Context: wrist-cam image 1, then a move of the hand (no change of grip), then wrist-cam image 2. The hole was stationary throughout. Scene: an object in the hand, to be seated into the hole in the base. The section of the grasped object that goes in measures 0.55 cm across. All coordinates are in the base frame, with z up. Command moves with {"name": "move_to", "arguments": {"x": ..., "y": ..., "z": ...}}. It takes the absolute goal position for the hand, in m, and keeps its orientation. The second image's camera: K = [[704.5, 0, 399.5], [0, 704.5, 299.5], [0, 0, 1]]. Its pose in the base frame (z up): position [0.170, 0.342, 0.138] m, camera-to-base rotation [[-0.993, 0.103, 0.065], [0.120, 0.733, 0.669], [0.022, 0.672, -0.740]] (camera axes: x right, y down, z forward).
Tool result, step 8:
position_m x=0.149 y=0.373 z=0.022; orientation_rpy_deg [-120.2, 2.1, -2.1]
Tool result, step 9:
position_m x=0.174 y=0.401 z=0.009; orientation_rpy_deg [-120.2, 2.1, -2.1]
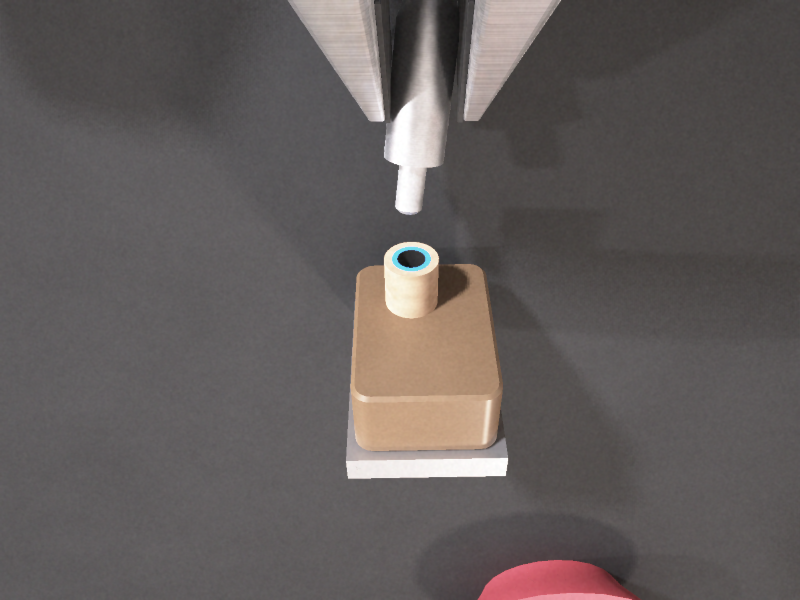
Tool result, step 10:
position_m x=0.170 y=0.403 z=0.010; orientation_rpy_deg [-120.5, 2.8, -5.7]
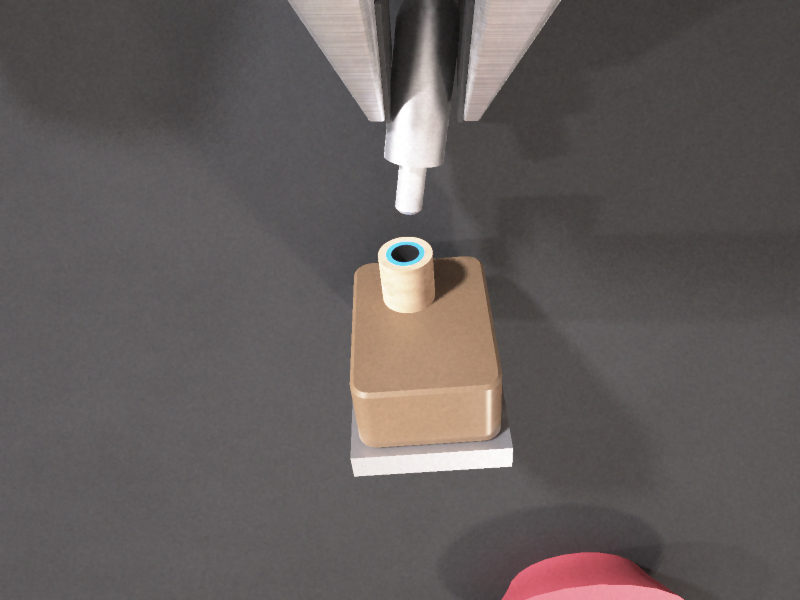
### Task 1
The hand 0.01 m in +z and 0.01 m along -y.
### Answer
{"name": "move_to", "arguments": {"x": 0.170, "y": 0.393, "z": 0.020}}
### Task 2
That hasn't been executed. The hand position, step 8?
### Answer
x=0.149 y=0.373 z=0.022
